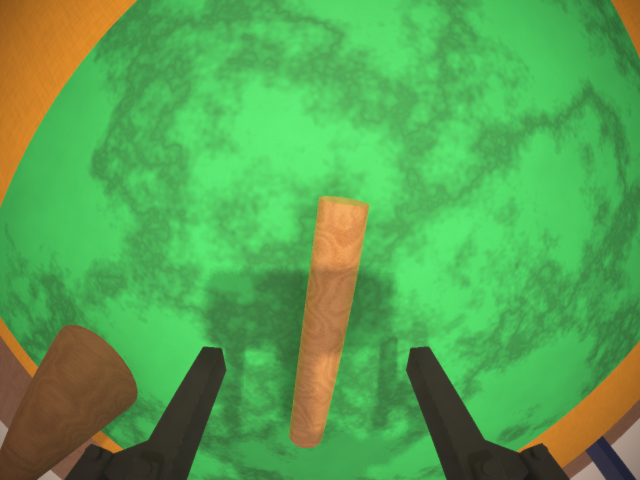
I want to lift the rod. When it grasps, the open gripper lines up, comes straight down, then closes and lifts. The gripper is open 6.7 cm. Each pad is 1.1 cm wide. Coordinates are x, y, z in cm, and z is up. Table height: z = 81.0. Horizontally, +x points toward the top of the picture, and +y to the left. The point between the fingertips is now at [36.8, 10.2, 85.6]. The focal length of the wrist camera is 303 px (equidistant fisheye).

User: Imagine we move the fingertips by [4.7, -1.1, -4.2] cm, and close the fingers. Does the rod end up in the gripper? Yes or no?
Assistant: Yes

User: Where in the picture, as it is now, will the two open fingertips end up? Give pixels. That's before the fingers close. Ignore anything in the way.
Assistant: [262, 210] and [415, 211]

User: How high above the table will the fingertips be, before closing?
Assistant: 0.4 cm

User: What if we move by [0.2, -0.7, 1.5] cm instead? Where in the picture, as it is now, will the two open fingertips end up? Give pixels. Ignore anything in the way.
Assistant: [233, 385] and [441, 380]

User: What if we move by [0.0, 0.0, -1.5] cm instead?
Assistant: [234, 336] and [398, 336]
